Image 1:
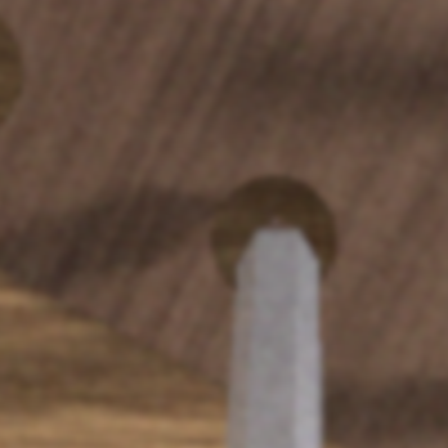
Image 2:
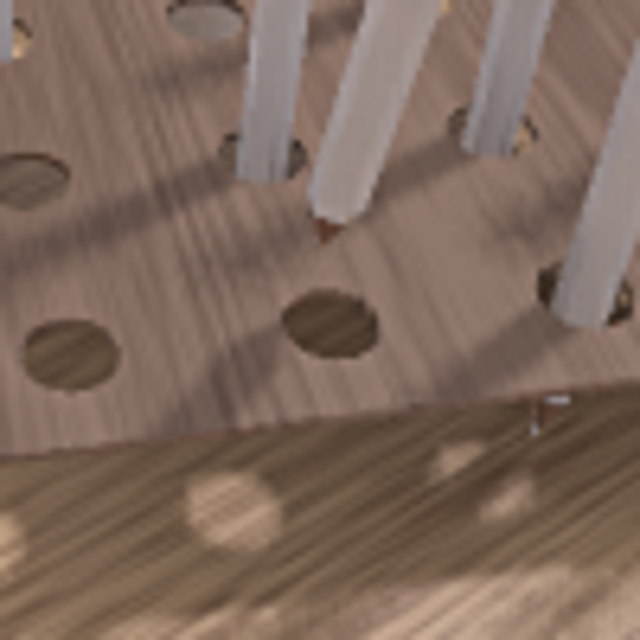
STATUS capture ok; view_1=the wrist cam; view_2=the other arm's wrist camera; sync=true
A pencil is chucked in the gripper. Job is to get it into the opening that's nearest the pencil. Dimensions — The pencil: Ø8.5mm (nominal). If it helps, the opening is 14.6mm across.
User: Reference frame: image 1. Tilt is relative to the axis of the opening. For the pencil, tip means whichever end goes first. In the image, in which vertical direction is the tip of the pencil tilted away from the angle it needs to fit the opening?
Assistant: Up
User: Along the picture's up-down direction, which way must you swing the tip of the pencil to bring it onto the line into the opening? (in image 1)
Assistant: Downward
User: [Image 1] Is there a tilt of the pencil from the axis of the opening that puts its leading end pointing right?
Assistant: Yes
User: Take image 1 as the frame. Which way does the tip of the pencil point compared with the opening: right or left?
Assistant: Right
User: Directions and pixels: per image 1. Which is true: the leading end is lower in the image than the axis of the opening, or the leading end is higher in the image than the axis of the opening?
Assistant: Higher
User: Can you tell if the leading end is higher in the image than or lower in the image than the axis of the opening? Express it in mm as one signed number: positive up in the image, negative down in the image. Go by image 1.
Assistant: 5
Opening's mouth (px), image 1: (273, 241)
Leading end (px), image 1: (279, 220)
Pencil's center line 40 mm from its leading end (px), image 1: (274, 385)
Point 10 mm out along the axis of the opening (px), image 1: (279, 260)
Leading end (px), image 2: (319, 248)
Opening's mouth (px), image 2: (331, 323)
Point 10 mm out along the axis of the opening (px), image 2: (340, 275)
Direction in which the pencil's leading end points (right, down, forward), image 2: [-0.03, 0.54, 0.84]
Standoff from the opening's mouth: 12 mm
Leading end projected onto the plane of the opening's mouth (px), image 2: (309, 305)
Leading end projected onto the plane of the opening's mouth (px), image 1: (273, 199)
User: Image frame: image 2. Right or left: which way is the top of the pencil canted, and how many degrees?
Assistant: Right, 6 degrees
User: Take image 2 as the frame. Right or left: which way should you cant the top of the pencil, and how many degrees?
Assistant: Left, 6 degrees
